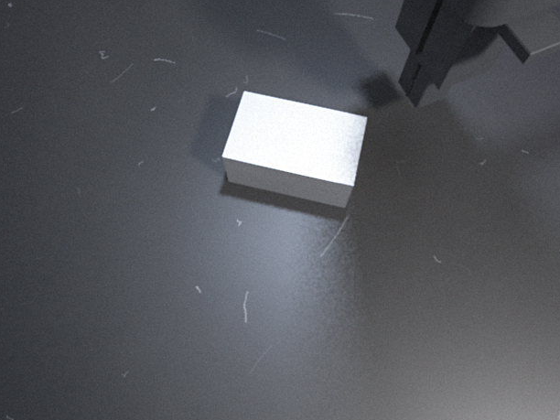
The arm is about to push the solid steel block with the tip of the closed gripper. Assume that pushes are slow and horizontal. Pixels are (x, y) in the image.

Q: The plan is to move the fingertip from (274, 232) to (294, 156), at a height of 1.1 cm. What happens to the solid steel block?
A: It slides along with almost no turn.
